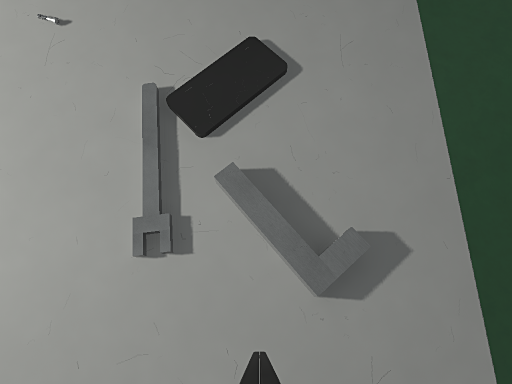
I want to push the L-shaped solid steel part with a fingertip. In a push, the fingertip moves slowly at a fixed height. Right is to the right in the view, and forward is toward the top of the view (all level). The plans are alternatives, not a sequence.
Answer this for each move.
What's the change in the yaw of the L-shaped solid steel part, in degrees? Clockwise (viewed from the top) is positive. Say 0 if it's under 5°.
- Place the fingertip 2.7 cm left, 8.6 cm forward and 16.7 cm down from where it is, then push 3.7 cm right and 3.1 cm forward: 17
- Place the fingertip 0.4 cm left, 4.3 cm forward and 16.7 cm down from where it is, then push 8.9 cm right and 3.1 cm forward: -29
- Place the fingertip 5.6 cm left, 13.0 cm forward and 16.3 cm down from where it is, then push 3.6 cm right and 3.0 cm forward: 15
